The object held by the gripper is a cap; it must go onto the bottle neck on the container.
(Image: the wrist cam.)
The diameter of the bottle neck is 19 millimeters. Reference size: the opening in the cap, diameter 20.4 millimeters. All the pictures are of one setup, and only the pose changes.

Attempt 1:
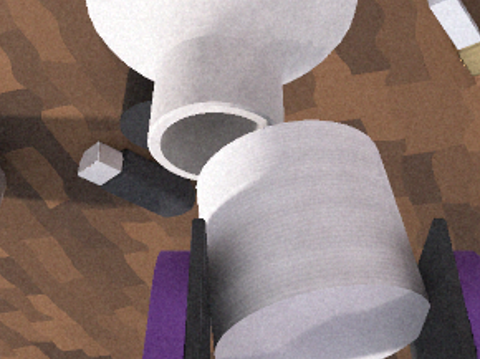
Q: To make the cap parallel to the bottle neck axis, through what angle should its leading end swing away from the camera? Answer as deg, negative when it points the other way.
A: -0.2
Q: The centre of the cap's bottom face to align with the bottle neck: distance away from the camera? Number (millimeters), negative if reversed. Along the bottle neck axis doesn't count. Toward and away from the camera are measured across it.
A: 0
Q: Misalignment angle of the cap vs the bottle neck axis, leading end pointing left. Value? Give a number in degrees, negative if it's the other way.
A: 8.5
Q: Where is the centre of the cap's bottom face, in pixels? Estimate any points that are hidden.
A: (288,175)

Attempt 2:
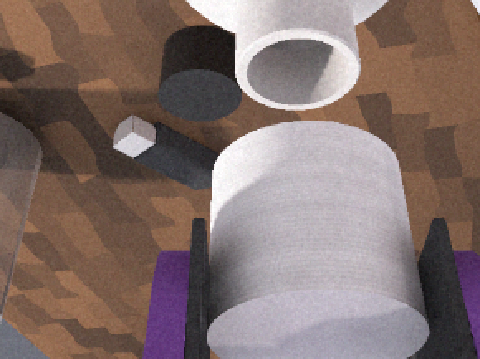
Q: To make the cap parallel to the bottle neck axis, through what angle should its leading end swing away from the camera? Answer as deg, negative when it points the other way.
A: 0.0
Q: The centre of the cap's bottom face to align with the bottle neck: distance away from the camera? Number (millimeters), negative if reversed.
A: 0
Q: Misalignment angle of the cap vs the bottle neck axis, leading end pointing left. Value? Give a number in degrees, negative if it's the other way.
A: 0.0
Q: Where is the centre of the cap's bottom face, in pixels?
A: (305,174)

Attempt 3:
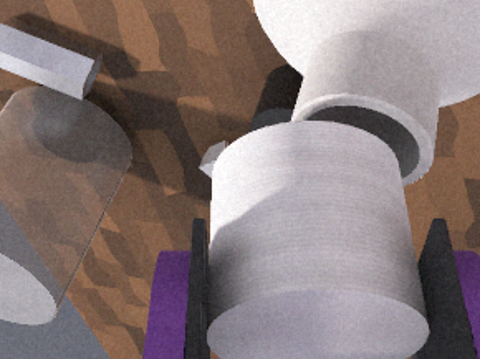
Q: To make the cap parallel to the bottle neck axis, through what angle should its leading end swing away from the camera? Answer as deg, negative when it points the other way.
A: 1.7
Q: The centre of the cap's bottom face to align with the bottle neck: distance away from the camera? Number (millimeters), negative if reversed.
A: -4
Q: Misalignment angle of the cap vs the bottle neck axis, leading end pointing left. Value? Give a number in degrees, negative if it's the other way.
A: 16.4
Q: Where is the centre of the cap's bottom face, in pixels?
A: (305,174)

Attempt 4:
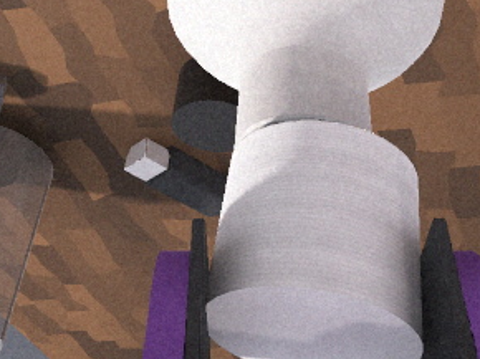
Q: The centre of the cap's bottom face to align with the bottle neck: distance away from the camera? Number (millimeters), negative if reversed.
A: 0
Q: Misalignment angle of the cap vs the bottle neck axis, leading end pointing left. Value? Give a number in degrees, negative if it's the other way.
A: -5.3
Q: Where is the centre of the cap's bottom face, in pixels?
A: (322,175)

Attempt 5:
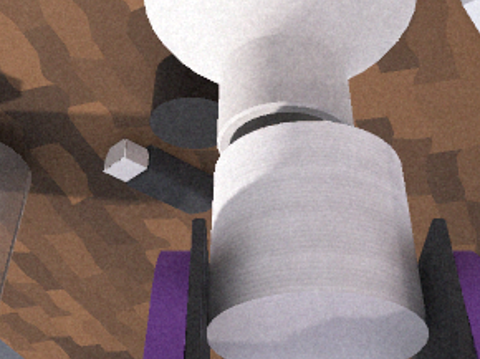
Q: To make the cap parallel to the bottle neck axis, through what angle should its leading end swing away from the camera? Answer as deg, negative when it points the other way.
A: 0.5
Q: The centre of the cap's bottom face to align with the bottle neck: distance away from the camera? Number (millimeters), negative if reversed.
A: 0
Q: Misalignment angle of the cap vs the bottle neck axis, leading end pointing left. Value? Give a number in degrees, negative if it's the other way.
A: -0.8
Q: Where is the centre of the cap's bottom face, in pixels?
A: (307,173)

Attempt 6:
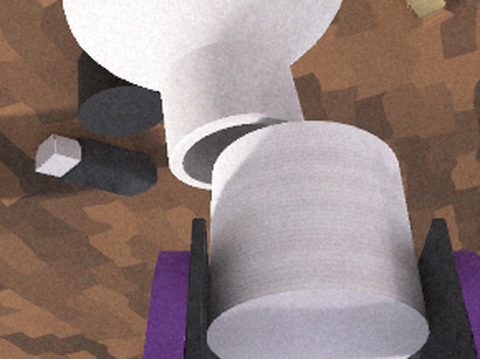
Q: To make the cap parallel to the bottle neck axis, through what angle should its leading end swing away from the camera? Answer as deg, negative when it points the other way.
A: -5.6
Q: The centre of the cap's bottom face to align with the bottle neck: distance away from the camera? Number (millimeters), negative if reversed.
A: -2
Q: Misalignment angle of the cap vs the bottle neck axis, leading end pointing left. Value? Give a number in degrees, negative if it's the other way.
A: -9.5
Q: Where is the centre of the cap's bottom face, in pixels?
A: (305,174)

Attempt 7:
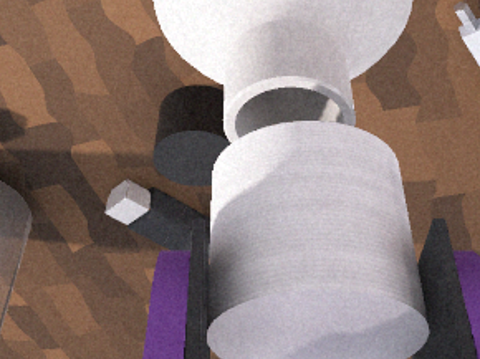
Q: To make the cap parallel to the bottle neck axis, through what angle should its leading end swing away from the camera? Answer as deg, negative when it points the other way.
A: 5.4
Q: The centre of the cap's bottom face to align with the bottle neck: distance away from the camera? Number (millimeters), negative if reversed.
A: 0
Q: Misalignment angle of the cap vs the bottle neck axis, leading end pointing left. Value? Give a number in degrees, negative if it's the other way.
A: 0.2
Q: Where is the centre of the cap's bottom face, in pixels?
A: (305,174)

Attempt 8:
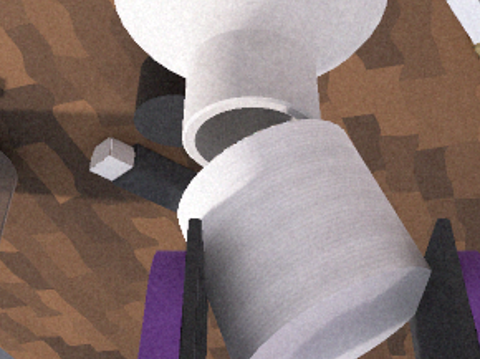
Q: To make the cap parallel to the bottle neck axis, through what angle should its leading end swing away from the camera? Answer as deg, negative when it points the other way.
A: 0.9
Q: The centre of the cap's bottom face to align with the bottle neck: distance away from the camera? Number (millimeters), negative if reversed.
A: -2
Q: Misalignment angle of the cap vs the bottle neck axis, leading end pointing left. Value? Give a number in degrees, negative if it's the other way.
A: 23.2
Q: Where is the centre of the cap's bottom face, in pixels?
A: (265,180)
